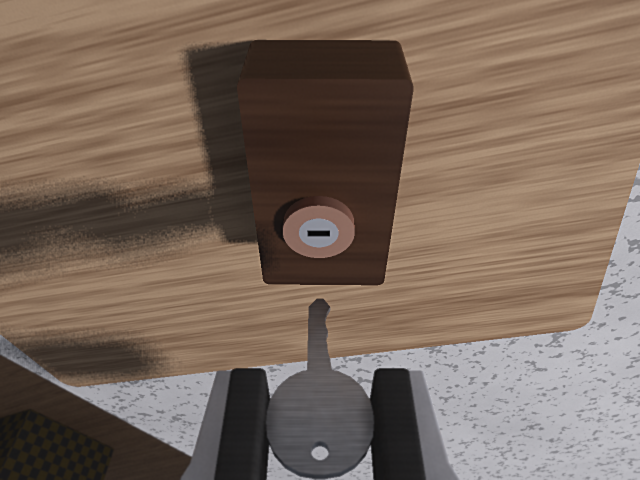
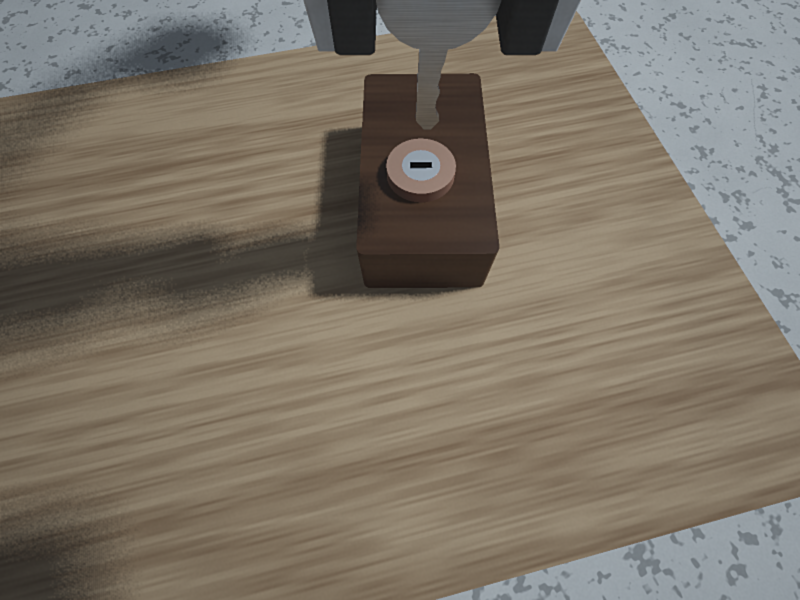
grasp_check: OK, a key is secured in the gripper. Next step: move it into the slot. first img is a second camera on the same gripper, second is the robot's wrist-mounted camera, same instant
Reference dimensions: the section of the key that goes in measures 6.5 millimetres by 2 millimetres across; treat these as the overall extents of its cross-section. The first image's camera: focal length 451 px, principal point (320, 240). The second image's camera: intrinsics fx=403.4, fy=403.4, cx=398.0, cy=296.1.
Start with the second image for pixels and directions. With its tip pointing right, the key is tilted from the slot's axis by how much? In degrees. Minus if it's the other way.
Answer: -1

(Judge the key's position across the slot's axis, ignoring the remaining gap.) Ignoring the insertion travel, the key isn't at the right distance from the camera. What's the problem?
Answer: It's too close to the camera.

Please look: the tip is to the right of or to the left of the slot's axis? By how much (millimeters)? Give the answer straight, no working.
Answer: right, 1.1 mm

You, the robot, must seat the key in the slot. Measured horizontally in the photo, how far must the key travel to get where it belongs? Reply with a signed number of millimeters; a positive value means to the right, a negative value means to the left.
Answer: -1.1 mm

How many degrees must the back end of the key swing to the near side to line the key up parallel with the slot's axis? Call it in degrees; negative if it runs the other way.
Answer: 0

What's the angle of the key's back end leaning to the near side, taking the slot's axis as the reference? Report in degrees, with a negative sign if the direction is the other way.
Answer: 0
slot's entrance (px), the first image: (318, 233)
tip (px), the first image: (319, 300)
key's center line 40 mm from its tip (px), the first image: (319, 440)
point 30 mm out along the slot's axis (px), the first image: (317, 310)
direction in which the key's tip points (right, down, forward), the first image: [0.00, -0.70, 0.72]
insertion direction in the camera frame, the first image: [0.01, -0.70, 0.72]
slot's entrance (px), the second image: (421, 165)
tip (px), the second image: (427, 126)
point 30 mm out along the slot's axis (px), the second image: (425, 85)
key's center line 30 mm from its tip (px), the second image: (437, 11)
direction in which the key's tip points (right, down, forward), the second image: [0.00, 0.39, 0.92]
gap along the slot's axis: 22.0 mm
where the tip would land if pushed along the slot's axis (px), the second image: (423, 179)
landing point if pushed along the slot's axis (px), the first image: (320, 246)

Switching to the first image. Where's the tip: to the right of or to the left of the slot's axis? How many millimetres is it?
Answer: right, 0.7 mm

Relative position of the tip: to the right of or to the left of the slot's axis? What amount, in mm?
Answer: right, 0.7 mm

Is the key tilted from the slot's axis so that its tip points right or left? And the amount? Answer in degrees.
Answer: left, 1 deg
